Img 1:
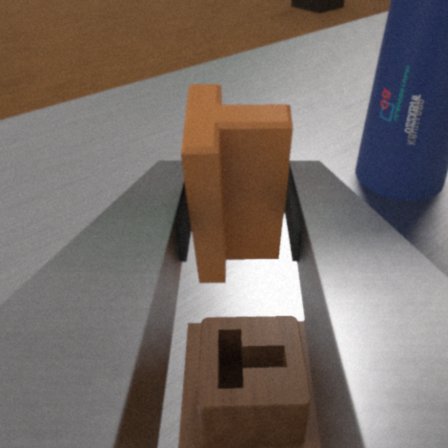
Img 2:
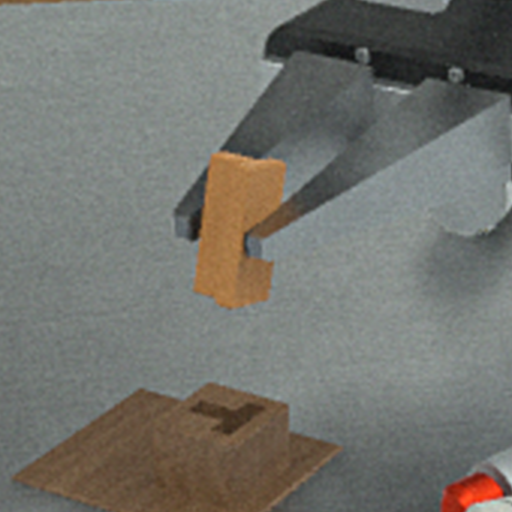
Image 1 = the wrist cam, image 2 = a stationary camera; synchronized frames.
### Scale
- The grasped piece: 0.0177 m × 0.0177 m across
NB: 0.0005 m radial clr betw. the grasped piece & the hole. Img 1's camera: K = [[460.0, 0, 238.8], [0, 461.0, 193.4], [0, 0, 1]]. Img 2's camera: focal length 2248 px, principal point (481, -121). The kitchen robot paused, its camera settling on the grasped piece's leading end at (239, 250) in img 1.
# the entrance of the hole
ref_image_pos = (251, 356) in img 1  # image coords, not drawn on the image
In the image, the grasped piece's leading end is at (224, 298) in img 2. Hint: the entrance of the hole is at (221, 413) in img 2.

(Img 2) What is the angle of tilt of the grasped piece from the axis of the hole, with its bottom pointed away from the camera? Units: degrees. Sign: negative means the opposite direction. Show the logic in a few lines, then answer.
If it were straight, the grasped piece would be seen about 65° from end-on
It's seen about 76° from end-on
Its tail end leans 76 - 65 = 11° away from the camera, so its bottom points towards the camera
Answer: -11

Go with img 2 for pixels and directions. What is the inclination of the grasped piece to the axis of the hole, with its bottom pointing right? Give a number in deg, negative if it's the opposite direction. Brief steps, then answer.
Bottom at (224, 298)
30 mm back along its center line: (238, 193)
If it were straight, that would be at (222, 198)
The difference has a component of 16.1 px right
At about 3.63 px/mm, that's 16.1 / 3.63 = 4.4 mm
Its tail end leans asin(4.4 / 30) = 8° that way, so its bottom points left
Answer: -8

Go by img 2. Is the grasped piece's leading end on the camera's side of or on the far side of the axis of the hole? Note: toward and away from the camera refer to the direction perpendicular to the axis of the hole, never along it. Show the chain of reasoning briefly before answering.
Img 2: bottom at (224, 298), hole at (221, 413)
Img 1: bottom at (239, 250), hole at (251, 356)
Let g be the gap along the axis, d the offset away from img 2's camera, and s the offset to the right in img 2
s ≈ 1.6 mm
In img 2 it looks 31.2 mm out along the axis: 0.88 g + 0.47 d = 31.2
In img 1 it looks 22.8 mm out along the axis: 0.58 g - 0.63 d - 0.52 s = 22.8
Solving: g = 37.2 mm, d = -3.3 mm
Answer: Camera's side

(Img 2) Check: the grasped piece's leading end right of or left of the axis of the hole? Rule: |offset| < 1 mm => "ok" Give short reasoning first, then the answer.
Bottom at (224, 298), hole at (221, 413)
Gap along the axis ≈ 37.1 mm
Pushed straight in, it lands at (227, 418)
Its miss has a component of 5.8 px right
Scale that way ≈ 3.54 px/mm
Offset = 5.8 / 3.54 = 1.6 mm
Answer: Right
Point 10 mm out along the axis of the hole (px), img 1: (252, 332)
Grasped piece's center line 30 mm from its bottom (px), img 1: (238, 156)
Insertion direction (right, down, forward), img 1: [0.00, 0.82, 0.57]
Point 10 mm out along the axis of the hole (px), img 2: (220, 381)
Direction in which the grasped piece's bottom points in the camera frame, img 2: [-0.13, 0.99, 0.06]
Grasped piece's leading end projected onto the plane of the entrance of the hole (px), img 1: (240, 351)
